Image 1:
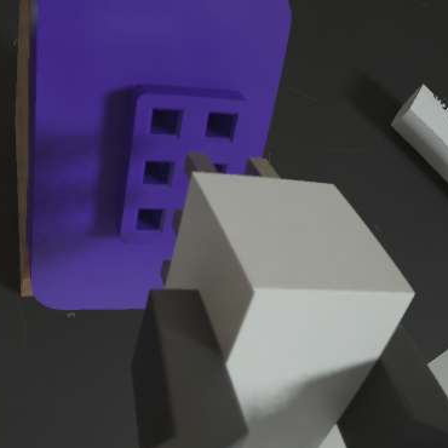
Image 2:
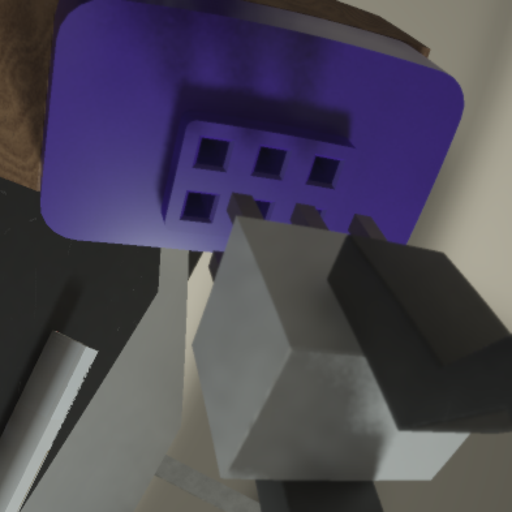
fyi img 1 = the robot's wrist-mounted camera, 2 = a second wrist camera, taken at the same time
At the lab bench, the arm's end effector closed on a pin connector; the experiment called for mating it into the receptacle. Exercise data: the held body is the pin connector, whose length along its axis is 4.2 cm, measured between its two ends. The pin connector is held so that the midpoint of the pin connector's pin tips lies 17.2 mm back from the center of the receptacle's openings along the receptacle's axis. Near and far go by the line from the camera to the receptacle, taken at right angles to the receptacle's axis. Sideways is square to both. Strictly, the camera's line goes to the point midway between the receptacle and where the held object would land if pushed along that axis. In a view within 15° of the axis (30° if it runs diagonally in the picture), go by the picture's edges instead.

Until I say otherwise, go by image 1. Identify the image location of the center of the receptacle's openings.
[184, 175]
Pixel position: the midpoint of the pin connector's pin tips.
[211, 218]
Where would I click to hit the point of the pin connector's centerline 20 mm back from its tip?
[245, 287]
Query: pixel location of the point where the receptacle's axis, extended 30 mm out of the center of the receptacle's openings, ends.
[228, 262]
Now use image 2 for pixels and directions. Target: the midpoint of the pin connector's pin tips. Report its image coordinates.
[291, 240]
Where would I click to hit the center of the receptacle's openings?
[263, 188]
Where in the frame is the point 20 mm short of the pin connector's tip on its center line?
[327, 314]
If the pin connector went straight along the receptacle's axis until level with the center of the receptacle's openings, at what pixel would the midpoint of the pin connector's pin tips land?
[265, 192]
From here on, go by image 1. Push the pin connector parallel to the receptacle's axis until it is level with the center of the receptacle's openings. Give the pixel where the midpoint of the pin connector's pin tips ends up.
[187, 173]
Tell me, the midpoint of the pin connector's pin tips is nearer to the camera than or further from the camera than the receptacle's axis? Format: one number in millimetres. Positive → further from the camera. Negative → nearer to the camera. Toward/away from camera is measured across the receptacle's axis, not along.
-0.1
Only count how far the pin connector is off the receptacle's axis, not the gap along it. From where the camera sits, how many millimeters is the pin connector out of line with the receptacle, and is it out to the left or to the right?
0.8 mm, to the right
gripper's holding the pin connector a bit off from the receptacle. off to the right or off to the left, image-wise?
to the right
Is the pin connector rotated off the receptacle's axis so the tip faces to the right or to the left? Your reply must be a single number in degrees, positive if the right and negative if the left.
0
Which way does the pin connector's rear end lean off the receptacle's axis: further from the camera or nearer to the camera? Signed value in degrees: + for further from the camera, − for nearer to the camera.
0
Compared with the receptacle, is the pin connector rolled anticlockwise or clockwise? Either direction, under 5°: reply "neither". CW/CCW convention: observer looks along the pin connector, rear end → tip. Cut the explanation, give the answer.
neither
